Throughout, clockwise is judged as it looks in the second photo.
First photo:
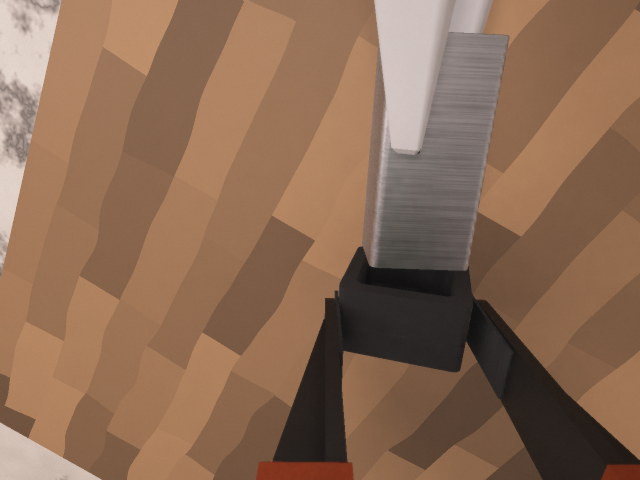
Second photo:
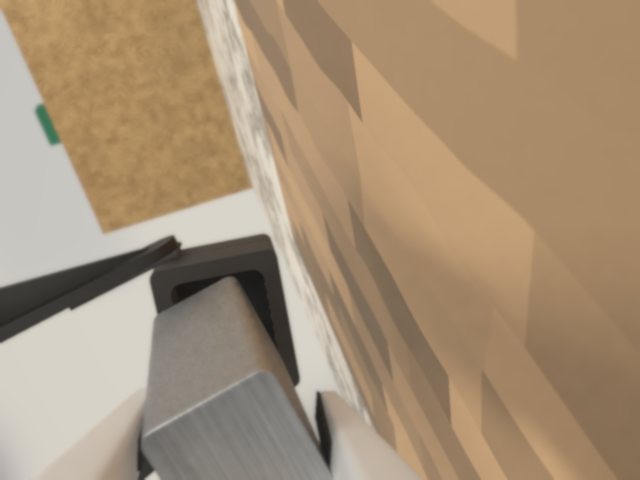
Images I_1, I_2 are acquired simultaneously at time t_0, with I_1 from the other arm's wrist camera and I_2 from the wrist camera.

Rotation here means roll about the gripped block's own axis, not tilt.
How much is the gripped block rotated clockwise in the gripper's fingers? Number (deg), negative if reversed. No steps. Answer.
-30
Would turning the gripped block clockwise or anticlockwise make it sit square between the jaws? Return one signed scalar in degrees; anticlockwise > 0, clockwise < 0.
-30
